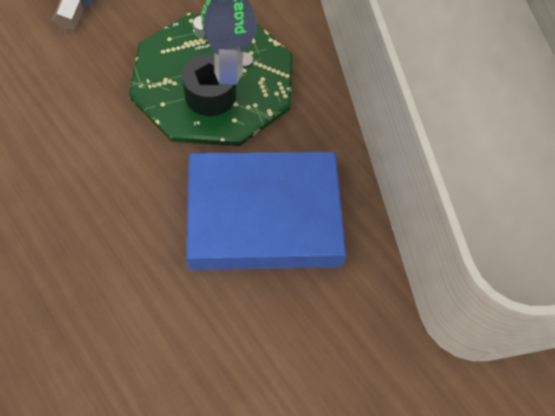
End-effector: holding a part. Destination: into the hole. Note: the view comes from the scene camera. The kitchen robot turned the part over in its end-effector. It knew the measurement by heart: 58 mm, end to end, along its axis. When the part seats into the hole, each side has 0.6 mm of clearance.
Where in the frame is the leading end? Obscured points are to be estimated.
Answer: (228, 77)

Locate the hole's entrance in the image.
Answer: (209, 75)

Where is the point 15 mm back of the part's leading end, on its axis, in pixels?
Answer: (228, 41)

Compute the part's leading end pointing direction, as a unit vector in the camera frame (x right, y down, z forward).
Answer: [-0.06, 0.67, 0.74]

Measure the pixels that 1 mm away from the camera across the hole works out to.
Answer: 2.1

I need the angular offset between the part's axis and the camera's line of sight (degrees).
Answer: 53

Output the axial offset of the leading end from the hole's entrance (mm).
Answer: 12.1

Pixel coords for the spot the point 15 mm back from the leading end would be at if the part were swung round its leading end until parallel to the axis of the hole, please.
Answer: (227, 48)

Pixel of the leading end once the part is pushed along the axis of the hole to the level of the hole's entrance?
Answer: (228, 98)

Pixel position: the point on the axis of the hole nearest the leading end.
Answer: (207, 53)

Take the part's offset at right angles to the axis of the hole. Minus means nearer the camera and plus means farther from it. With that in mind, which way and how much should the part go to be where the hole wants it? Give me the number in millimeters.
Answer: +11.1 mm

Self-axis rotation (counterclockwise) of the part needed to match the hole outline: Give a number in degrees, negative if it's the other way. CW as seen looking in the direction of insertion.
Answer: 2

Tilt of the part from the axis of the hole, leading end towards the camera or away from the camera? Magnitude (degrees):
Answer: 14° towards

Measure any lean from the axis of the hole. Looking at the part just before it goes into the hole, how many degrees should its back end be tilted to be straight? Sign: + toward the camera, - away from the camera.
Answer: +14°

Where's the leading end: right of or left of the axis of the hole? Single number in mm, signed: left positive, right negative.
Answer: -7.0
